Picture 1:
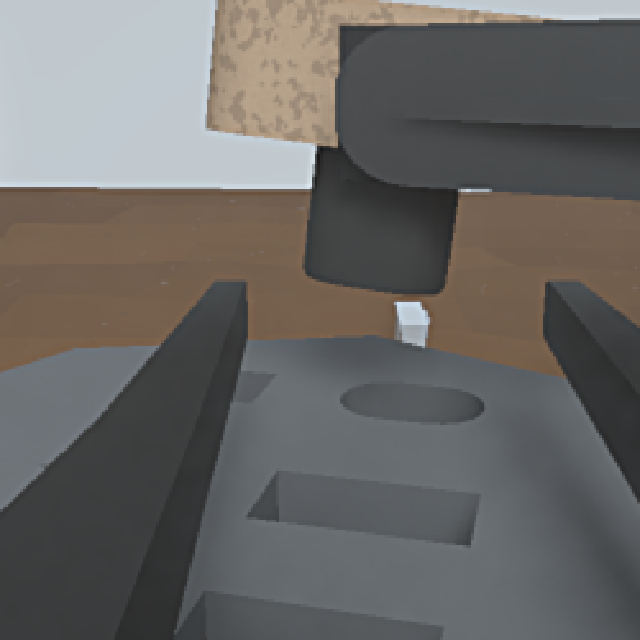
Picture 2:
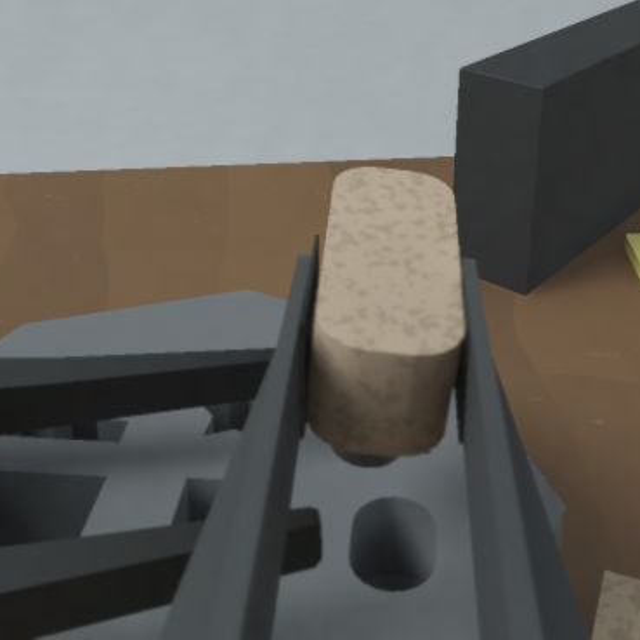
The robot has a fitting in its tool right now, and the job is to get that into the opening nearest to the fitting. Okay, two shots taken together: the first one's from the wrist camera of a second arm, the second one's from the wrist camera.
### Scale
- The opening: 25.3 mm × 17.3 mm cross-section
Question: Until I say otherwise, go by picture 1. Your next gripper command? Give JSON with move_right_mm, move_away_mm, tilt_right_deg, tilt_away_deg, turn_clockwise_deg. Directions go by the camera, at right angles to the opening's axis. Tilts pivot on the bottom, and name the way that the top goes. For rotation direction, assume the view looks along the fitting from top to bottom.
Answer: {"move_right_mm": 7.1, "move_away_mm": 4.9, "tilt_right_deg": -6, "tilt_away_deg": -5, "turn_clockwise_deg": 2}
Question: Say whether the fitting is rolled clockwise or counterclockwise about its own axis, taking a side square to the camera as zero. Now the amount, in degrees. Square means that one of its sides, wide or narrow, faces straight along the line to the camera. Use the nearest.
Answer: clockwise, 8°
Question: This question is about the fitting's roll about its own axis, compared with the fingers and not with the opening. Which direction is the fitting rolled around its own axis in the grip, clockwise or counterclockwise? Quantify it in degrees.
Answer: 0°
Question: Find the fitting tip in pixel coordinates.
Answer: [372, 282]
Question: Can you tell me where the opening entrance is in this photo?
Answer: [412, 402]
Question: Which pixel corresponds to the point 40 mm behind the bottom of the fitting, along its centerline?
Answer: [406, 27]
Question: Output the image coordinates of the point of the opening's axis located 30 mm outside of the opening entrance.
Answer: [417, 233]
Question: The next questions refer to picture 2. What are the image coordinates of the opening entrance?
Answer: [393, 541]
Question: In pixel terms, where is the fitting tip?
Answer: [367, 425]
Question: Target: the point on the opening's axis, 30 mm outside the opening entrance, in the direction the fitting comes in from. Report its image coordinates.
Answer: [397, 416]
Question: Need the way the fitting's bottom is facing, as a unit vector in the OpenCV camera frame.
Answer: [-0.11, 0.89, 0.44]
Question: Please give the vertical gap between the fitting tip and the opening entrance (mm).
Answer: 22.9 mm
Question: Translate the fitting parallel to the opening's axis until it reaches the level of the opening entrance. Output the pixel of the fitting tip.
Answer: [365, 517]
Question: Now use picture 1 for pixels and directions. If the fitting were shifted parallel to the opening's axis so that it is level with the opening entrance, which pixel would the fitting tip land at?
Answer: [370, 411]
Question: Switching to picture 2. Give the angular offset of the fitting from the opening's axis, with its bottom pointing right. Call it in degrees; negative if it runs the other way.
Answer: -5
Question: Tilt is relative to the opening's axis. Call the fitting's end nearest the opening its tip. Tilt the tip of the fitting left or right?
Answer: Right
